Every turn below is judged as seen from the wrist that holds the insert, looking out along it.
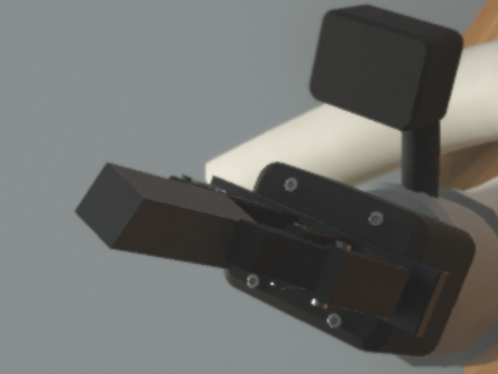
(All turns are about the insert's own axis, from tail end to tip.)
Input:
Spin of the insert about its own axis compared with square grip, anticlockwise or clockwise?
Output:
anticlockwise

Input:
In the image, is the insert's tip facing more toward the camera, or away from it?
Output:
toward
